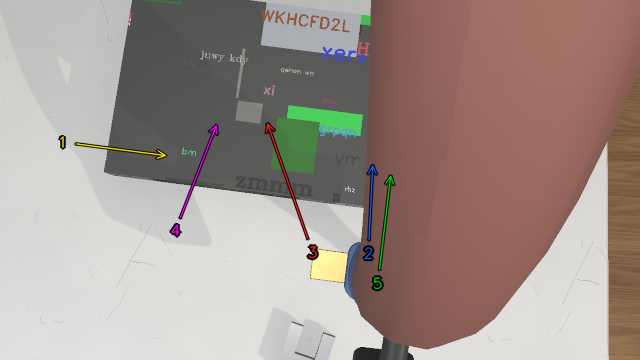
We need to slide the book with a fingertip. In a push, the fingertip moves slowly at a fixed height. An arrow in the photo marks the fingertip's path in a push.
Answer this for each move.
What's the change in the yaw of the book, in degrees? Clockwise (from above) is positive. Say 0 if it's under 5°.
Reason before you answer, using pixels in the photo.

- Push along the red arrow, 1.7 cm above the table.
Center of mass: [261, 99]
Path: [307, 238] to [267, 124]
Looking along the push, its line passes 0.2 cm left of the center of mass.
That leaves almost no lever to turn it.
Answer: 0
